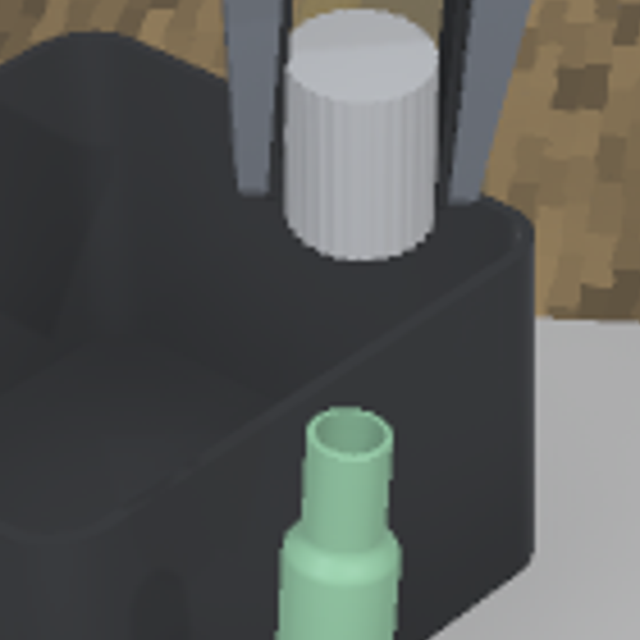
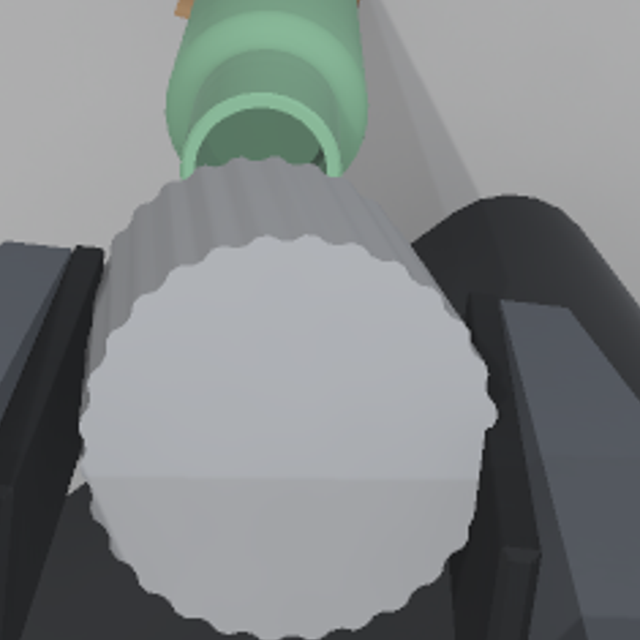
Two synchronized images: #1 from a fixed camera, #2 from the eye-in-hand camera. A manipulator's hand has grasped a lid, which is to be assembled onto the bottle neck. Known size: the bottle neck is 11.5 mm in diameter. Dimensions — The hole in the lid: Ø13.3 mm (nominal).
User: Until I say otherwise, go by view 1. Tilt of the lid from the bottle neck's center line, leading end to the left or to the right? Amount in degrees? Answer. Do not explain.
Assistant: right, 3 deg
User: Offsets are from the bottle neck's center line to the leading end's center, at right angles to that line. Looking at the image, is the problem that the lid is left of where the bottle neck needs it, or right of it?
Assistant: It's left of it.
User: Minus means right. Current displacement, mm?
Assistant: 1 mm
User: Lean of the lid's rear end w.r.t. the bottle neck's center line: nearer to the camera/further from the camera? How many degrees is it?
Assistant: nearer, 7 deg
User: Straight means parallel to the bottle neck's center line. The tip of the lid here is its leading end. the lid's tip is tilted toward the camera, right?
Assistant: no
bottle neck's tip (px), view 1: [350, 432]
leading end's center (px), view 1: [360, 212]
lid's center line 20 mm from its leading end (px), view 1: [360, 78]
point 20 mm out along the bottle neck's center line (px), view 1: [359, 303]
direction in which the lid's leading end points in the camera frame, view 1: [-0.06, 0.60, 0.80]
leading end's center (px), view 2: [258, 322]
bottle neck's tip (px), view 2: [260, 172]
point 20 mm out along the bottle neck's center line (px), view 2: [252, 254]
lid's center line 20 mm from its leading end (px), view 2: [284, 420]
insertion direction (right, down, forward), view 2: [0.02, -0.24, 0.97]
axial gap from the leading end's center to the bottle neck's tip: 34 mm
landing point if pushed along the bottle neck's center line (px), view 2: [270, 170]
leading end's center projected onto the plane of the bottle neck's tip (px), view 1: [345, 433]
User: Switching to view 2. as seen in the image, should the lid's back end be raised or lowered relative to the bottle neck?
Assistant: it should be lowered.
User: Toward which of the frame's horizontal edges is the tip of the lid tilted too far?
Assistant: Toward the bottom edge
